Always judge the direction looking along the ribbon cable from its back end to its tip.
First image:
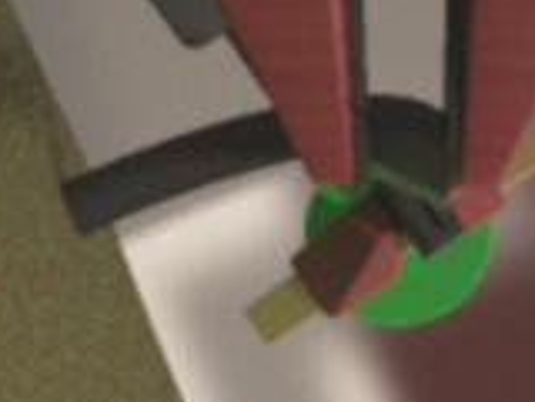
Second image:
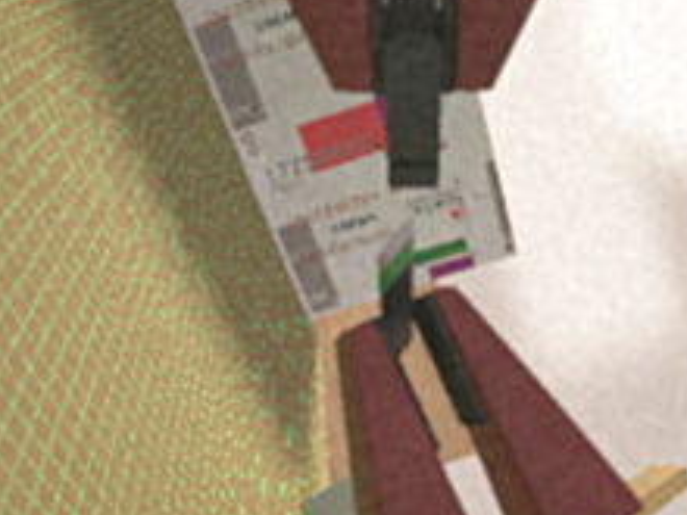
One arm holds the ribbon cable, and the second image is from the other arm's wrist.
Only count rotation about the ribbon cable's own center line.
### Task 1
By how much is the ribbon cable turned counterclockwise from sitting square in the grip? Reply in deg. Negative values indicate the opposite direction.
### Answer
-29
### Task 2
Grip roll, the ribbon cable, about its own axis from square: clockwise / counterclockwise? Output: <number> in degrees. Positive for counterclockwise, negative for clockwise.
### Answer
-29
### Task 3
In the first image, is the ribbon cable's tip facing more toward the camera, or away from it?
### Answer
Away
